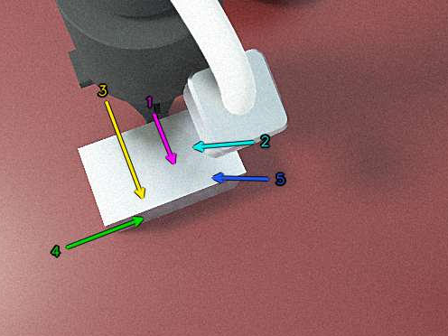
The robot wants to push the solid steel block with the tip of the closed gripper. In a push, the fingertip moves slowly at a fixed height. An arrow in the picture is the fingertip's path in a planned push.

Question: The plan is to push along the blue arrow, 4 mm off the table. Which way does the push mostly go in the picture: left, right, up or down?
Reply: left

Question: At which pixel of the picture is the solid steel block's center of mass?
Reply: [162, 169]

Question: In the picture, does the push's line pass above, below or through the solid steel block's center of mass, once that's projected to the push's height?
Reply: Through it

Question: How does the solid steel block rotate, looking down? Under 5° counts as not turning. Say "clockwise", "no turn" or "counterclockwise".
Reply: no turn
